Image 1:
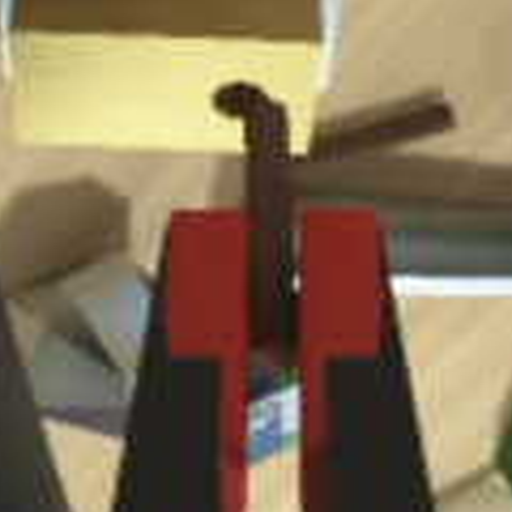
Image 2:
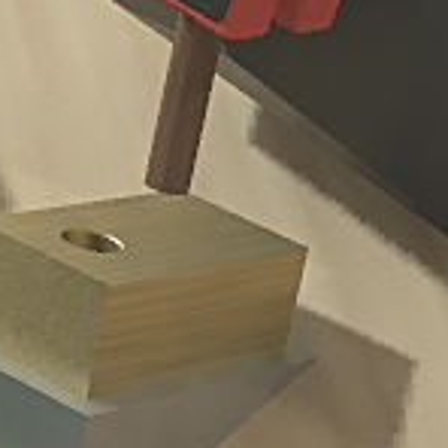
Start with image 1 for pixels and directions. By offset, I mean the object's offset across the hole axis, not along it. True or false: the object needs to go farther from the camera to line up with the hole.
True
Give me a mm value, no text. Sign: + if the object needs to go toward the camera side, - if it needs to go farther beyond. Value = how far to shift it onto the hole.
-10
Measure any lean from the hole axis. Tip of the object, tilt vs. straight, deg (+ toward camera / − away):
-2°
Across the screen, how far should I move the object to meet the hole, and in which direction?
3 mm to the left
